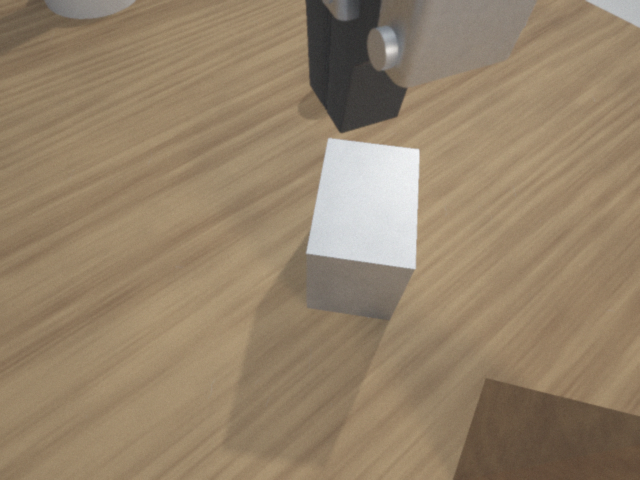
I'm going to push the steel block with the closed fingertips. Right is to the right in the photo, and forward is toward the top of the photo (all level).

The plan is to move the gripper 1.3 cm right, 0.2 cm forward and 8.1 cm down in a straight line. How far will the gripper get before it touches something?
All the way
